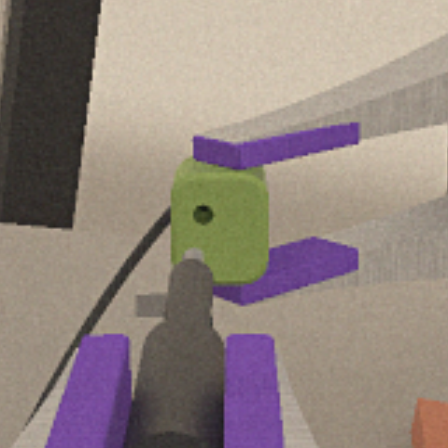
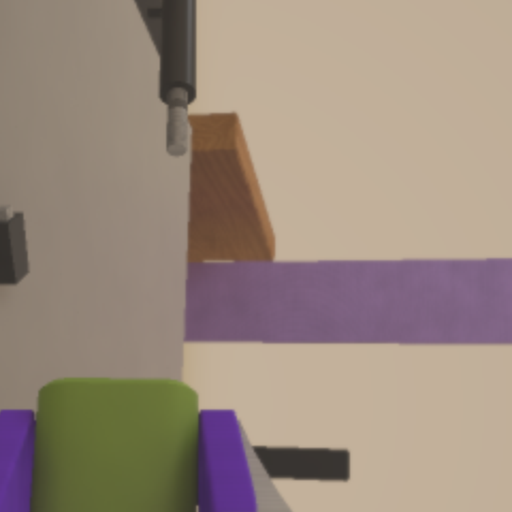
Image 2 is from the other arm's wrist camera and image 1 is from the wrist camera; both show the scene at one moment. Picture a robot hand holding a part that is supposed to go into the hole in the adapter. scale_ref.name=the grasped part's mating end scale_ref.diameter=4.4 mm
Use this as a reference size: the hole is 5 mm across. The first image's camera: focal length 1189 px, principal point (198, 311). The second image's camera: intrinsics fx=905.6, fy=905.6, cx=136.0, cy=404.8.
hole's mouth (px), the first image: (203, 214)
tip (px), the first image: (193, 258)
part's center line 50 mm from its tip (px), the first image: (184, 346)
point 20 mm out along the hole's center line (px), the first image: (201, 235)
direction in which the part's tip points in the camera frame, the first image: [0.02, -0.32, 0.95]
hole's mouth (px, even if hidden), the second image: (143, 408)
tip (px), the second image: (176, 150)
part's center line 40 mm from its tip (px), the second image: (179, 1)
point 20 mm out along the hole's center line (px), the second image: (146, 312)
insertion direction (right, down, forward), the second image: [-0.03, 0.93, -0.36]
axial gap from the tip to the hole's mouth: 58.0 mm
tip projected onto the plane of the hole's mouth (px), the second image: (172, 409)
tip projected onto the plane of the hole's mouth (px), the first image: (201, 193)
